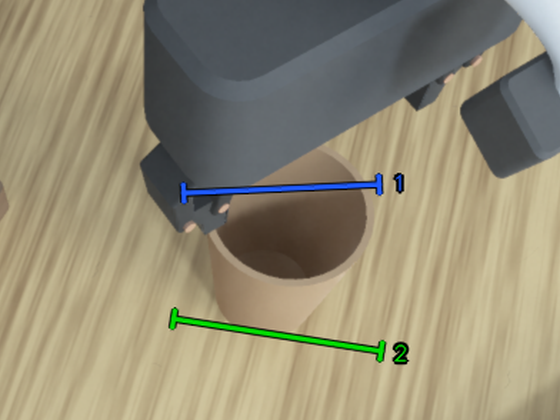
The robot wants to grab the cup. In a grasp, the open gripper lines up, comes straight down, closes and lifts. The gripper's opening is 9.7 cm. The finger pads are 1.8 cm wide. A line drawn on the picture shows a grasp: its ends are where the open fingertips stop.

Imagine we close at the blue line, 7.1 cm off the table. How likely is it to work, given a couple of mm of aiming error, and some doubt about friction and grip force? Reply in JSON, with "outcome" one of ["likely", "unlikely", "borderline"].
{"outcome": "likely"}
